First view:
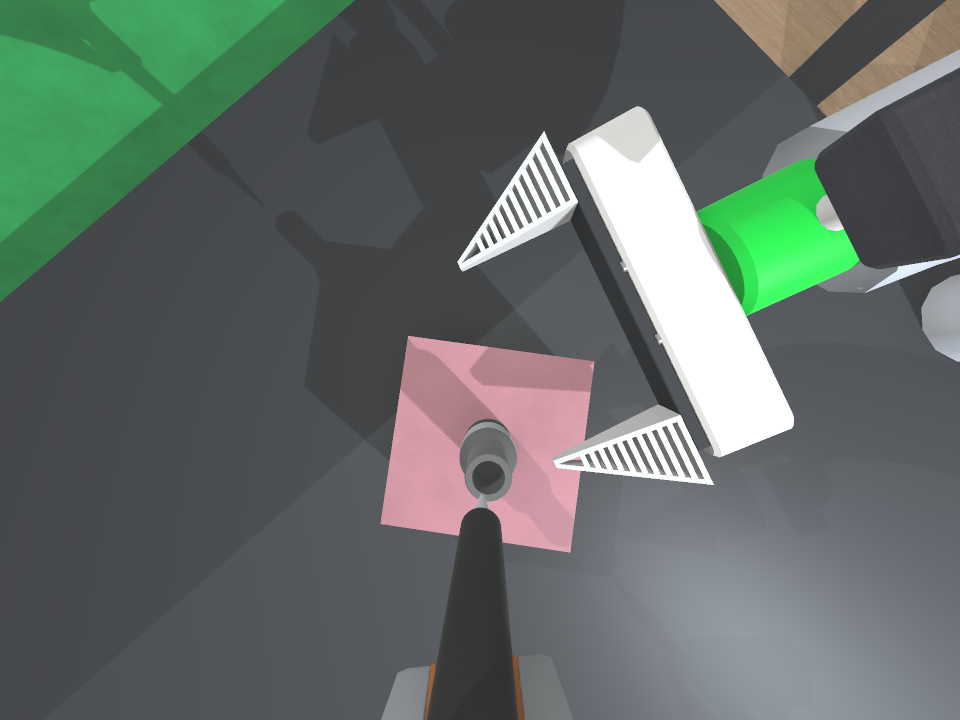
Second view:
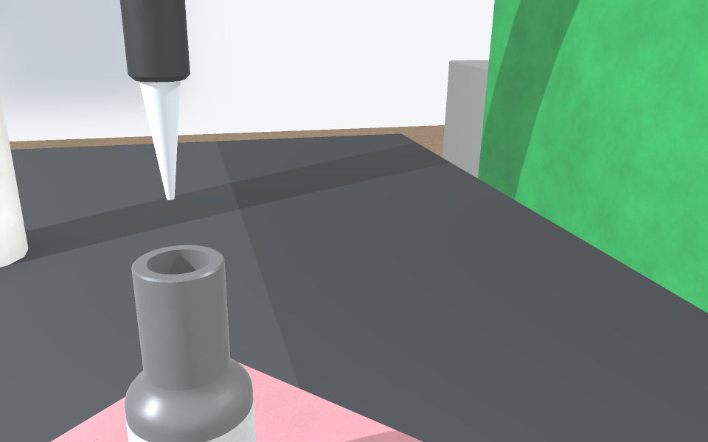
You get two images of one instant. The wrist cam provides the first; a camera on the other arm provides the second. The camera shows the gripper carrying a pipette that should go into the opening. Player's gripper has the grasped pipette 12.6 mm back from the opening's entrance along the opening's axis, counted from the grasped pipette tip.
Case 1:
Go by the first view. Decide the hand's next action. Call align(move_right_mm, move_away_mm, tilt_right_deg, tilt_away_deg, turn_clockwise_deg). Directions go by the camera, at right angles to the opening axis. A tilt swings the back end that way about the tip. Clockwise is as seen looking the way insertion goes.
align(2.2, -2.8, 0, 0, 0)
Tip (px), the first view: (482, 496)
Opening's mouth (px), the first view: (488, 477)
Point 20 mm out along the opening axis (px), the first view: (488, 495)
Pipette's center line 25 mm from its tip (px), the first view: (480, 528)
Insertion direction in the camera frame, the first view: [0.02, 0.04, 1.00]
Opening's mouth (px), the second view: (178, 261)
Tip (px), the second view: (170, 198)
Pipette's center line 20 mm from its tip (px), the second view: (161, 101)
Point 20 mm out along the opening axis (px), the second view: (170, 168)
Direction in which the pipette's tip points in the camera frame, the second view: [-0.02, 0.94, 0.34]
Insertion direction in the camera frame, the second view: [-0.02, 0.94, 0.34]
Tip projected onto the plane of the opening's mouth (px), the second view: (175, 255)
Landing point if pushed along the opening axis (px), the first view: (482, 484)
